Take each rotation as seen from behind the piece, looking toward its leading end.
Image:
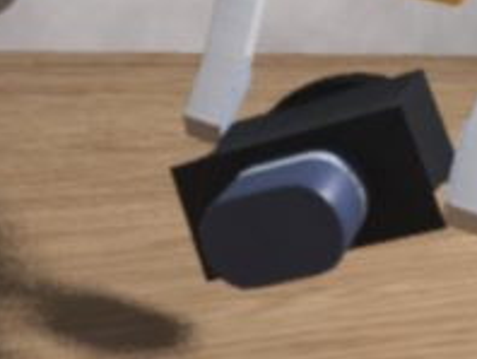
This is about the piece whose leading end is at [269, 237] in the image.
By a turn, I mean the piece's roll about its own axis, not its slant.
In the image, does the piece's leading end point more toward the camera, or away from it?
toward
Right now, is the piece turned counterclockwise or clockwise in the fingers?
clockwise
